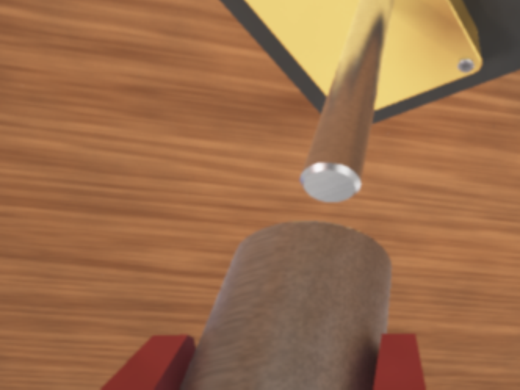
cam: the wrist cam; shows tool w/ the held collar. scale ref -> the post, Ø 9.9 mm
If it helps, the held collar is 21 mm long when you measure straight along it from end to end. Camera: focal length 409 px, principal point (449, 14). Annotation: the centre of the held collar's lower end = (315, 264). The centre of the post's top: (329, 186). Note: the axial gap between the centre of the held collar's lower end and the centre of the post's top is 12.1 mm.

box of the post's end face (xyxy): [303, 170, 355, 202]
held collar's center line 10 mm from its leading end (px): (294, 351)
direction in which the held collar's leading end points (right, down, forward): [-0.03, -0.52, 0.86]
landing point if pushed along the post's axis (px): (334, 188)
